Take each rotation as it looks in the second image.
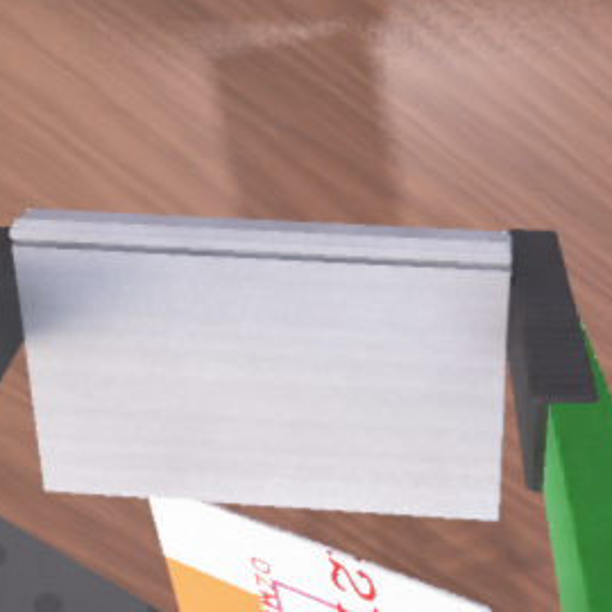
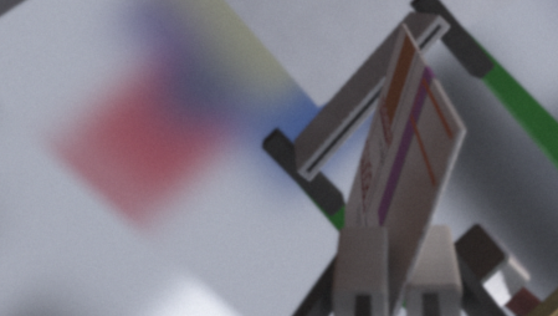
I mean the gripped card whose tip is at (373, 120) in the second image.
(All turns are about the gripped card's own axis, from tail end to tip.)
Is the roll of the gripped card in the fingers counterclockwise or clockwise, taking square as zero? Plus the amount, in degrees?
Clockwise, 19°
